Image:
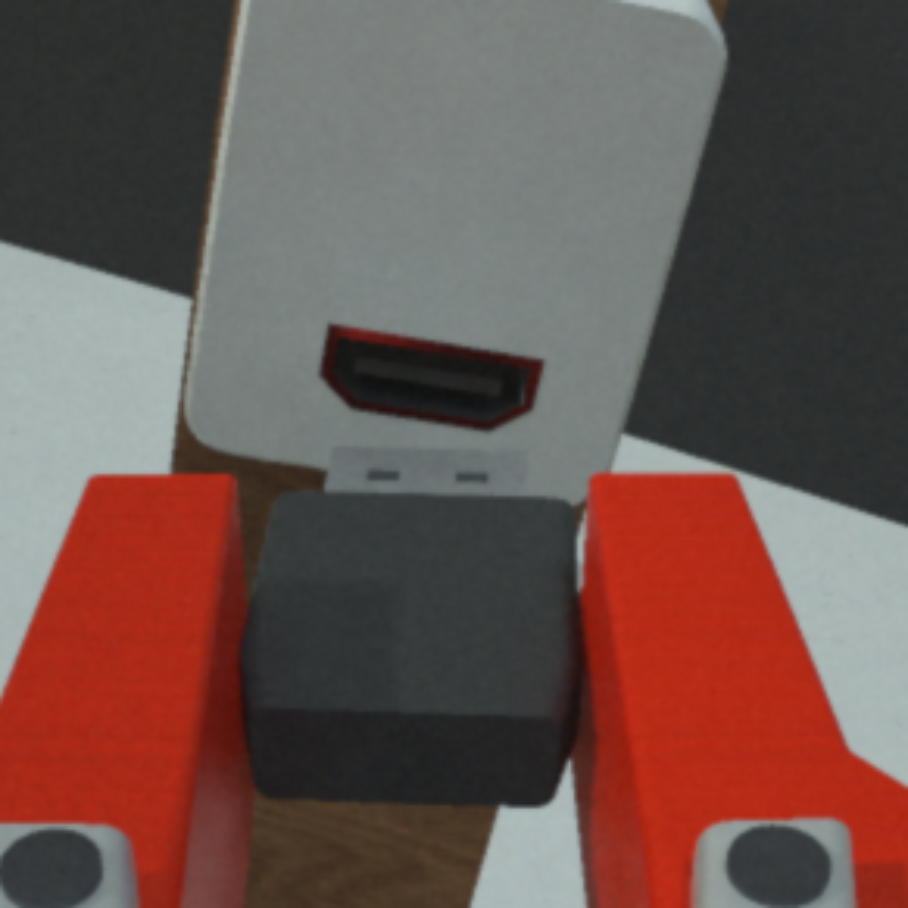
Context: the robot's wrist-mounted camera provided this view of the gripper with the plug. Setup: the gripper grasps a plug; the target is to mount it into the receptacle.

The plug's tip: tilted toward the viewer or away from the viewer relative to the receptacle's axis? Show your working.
If it were straight, the plug would be seen about 32° from end-on
It's seen about 30° from end-on
Its tail end leans 32 - 30 = 2° toward the viewer, so its tip points away from the viewer
Final answer: away
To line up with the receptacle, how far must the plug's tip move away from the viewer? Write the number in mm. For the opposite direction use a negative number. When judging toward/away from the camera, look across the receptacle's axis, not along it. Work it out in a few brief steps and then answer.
Tip at x=430, y=474, receptacle at x=428, y=381
Gap along the axis ≈ 8.5 mm
Pushed straight in, it lands at x=430, y=415
Its miss has a component of 33.6 px away from the viewer
Scale that way ≈ 11.4 px/mm
Offset = 33.6 / 11.4 = 2.9 mm
Final answer: -2.9
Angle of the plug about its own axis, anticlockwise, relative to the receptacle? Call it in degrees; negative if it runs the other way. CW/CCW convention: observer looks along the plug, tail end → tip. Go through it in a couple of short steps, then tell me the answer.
Across its tip, its midline runs from x=333, y=471 to x=526, y=476
Matched to the receptacle, that would run from x=334, y=456 to x=524, y=492
So it's rolled about 11° anticlockwise
Final answer: 11
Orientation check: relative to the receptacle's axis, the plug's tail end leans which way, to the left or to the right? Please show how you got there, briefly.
Tip at x=430, y=474
30 mm back along its center line: x=406, y=730
If it were straight, that would be at x=427, y=748
The difference has a component of 21.2 px to the left
At about 17.16 px/mm, that's 21.2 / 17.16 = 1.2 mm
Its tail end leans asin(1.2 / 30) = 2° that way, so its tip points to the right
Final answer: left
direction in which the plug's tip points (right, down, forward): [0.03, -0.54, 0.84]
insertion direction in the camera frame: [-0.01, -0.58, 0.82]
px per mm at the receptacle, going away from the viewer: 11.5
